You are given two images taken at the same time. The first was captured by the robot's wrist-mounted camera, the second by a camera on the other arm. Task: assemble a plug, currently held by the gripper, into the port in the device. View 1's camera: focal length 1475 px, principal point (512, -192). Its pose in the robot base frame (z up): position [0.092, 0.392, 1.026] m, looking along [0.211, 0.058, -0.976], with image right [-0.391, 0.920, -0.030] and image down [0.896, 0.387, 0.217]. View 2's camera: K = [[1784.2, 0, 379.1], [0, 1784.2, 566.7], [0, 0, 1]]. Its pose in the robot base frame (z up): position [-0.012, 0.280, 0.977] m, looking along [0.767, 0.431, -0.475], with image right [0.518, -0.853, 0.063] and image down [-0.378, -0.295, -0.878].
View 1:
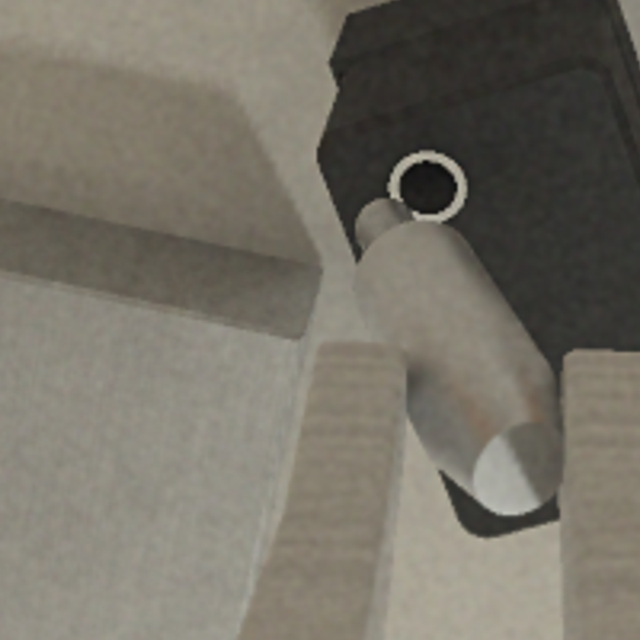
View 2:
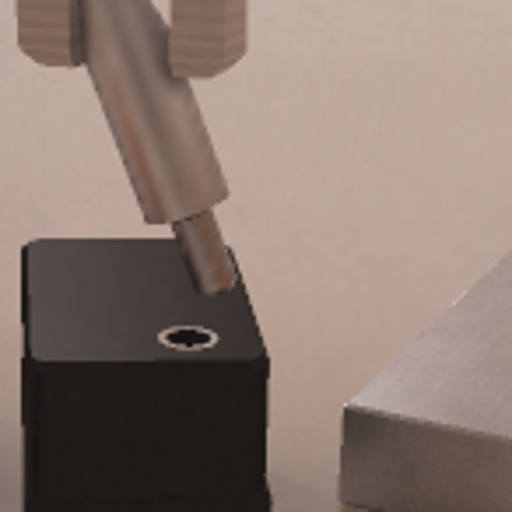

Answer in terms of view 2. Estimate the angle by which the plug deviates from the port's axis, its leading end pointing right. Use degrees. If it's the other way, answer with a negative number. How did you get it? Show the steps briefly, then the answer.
Leading end at (218, 290)
30 mm back along its center line: (131, 55)
If it were straight, that would be at (223, 45)
The difference has a component of 92.9 px left
At about 8.62 px/mm, that's 92.9 / 8.62 = 10.8 mm
Its tail end leans asin(10.8 / 30) = 21° that way, so its leading end points right
So: 21

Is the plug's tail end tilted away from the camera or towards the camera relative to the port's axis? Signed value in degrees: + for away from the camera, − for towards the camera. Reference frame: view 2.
4

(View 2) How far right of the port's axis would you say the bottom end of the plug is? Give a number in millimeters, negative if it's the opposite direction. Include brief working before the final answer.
Leading end at (218, 290), port at (188, 338)
Gap along the axis ≈ 6.7 mm
Pushed straight in, it lands at (217, 341)
Its miss has a component of 29.2 px right
Scale that way ≈ 7.96 px/mm
Offset = 29.2 / 7.96 = 3.7 mm
So: 3.7
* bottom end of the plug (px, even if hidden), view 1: (381, 221)
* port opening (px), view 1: (427, 187)
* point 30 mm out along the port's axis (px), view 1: (394, 368)
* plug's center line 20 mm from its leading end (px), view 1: (445, 333)
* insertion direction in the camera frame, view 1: [0.03, -0.22, 0.98]
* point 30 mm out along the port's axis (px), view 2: (191, 100)
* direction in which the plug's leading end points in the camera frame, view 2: [0.30, 0.86, 0.42]
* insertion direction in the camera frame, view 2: [-0.06, 0.88, 0.48]
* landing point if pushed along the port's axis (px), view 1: (389, 187)

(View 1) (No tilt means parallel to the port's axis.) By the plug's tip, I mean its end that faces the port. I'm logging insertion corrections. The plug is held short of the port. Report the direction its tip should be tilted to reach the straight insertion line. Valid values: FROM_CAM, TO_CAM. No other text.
TO_CAM

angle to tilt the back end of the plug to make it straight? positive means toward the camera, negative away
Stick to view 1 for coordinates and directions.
-5°
